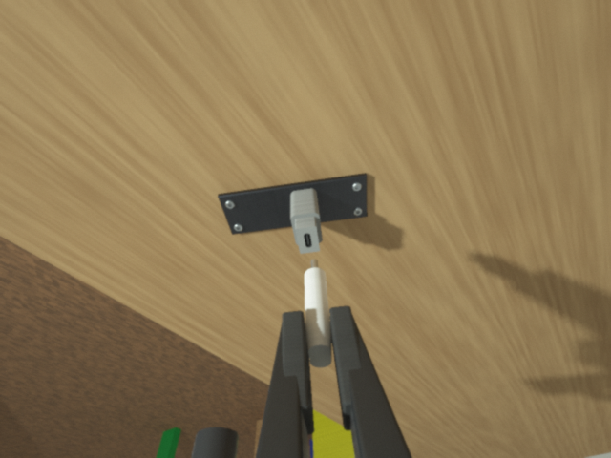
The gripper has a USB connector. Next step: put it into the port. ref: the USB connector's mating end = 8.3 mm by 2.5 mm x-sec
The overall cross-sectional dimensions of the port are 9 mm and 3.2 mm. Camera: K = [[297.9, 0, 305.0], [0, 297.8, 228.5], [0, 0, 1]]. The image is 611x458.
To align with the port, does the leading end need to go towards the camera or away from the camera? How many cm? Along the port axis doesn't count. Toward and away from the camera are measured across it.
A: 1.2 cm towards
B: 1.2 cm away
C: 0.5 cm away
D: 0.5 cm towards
B
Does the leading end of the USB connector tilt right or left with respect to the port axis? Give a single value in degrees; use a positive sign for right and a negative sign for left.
1
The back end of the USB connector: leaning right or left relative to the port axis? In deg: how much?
1° left
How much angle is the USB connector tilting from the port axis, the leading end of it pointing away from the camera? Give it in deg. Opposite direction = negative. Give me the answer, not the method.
1
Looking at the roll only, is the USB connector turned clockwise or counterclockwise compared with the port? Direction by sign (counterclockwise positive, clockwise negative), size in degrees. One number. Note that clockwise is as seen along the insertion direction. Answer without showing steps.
-3
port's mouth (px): [307, 240]
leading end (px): [314, 266]
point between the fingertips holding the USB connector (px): [318, 325]
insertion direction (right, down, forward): [-0.04, -0.62, 0.78]
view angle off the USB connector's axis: 45°
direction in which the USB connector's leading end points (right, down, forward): [-0.02, -0.61, 0.80]
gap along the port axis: 2.9 cm
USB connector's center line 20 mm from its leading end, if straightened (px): [318, 312]
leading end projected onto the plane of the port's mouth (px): [310, 218]
